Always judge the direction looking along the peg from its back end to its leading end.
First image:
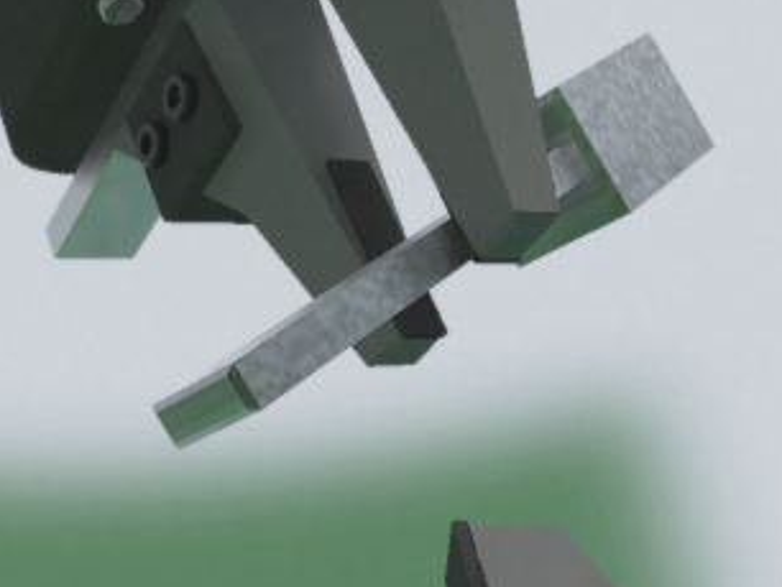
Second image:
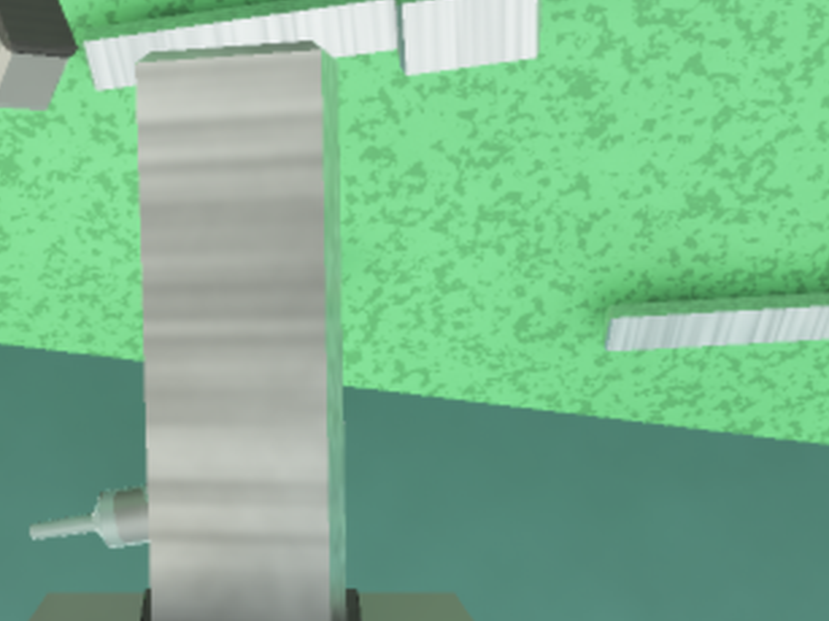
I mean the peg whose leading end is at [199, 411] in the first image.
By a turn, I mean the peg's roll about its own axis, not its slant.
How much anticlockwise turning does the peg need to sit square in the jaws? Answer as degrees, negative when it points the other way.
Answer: -16.0
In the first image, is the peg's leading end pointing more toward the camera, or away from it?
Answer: Toward
